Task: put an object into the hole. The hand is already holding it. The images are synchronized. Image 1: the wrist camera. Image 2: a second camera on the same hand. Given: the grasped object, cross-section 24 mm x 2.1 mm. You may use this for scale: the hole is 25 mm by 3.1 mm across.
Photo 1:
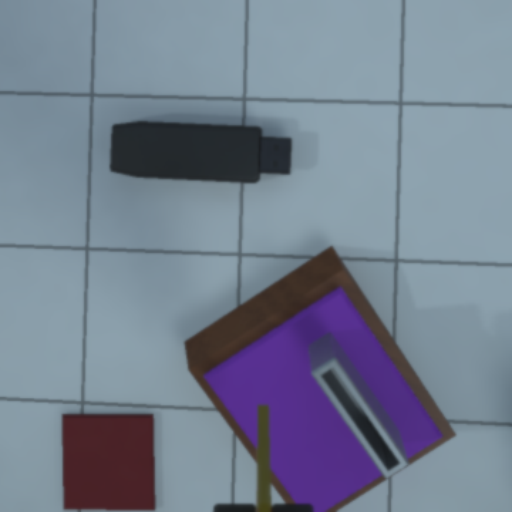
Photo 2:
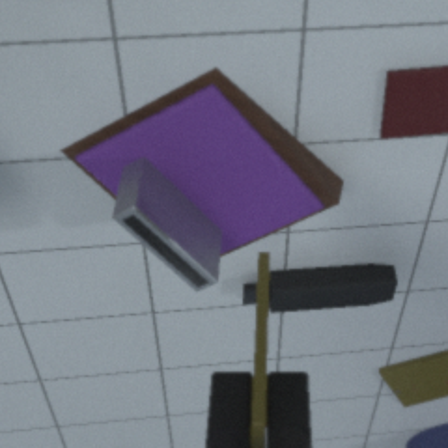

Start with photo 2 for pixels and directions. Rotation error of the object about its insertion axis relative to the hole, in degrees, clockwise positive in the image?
+35
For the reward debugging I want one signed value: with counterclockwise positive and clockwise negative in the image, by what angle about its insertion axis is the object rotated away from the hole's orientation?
-35°
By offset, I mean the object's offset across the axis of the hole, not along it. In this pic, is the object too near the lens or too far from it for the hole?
Too near
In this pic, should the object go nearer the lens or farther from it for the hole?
Farther
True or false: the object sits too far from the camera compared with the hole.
False
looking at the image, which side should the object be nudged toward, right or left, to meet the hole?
left
